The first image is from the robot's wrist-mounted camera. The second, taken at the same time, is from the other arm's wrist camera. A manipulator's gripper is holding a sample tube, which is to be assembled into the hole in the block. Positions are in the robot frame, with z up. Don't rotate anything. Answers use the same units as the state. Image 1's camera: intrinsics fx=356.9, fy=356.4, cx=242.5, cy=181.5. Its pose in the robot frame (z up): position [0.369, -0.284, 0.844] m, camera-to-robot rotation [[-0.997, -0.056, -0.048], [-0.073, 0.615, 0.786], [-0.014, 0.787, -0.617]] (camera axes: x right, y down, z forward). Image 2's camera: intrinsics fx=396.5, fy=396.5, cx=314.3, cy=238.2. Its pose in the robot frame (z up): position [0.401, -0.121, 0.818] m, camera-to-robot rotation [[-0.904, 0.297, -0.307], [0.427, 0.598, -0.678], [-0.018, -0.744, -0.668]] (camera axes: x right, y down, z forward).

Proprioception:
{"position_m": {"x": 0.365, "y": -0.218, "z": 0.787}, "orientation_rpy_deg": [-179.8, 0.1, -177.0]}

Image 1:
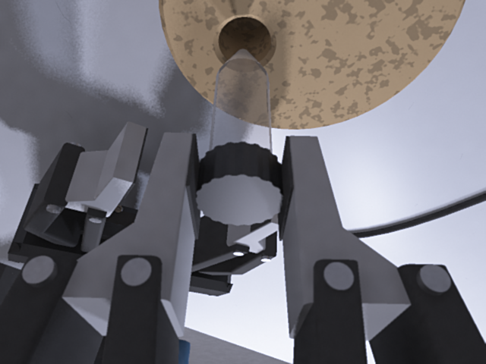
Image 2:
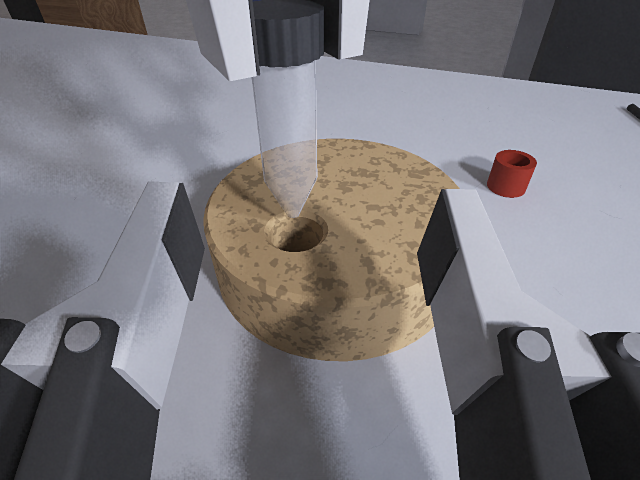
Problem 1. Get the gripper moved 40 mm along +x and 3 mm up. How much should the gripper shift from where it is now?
{"x": 0.040, "y": 0.000, "z": 0.003}
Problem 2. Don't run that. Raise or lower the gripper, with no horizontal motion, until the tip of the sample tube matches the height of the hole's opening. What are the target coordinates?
{"x": 0.365, "y": -0.218, "z": 0.780}
